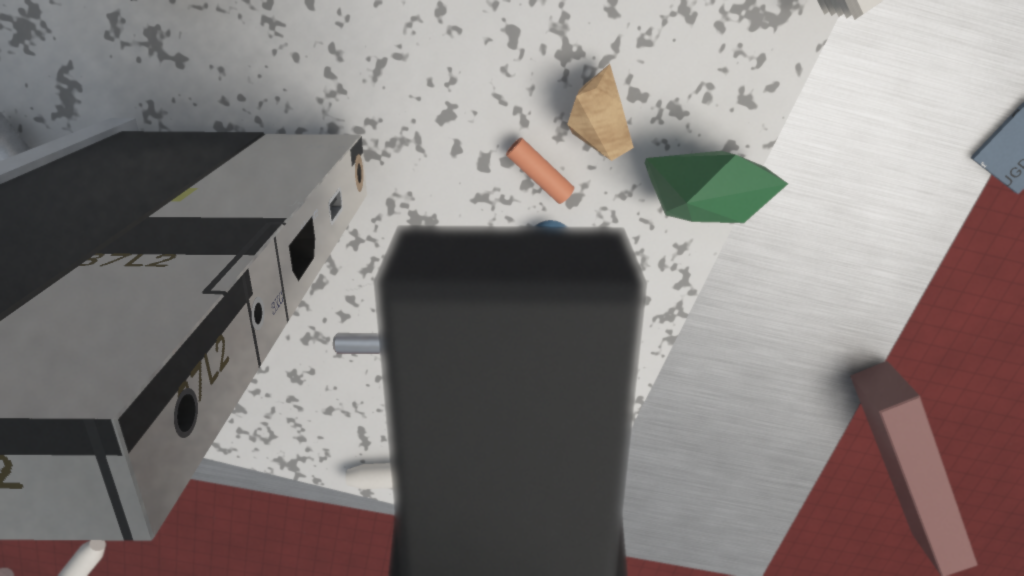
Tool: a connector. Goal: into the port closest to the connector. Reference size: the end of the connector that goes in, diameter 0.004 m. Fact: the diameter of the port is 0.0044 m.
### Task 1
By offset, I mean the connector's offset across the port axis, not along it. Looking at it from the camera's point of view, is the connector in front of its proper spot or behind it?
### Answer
front
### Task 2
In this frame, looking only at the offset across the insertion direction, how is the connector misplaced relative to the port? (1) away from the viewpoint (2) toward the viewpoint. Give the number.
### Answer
2
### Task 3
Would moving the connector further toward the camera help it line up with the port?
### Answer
No
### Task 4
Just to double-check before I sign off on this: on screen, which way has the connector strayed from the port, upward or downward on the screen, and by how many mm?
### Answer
Downward, 5.7 mm
